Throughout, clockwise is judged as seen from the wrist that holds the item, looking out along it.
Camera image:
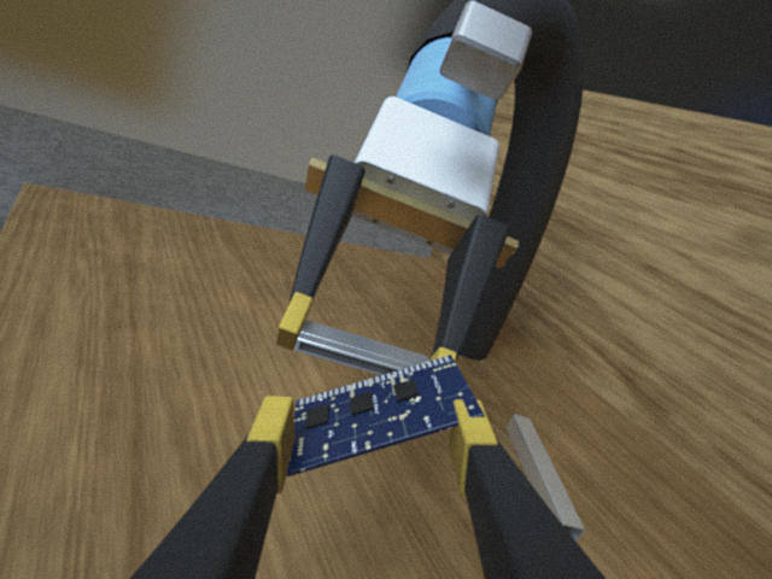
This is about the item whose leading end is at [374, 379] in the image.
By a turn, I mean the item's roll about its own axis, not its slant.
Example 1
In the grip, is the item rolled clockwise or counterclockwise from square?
counterclockwise
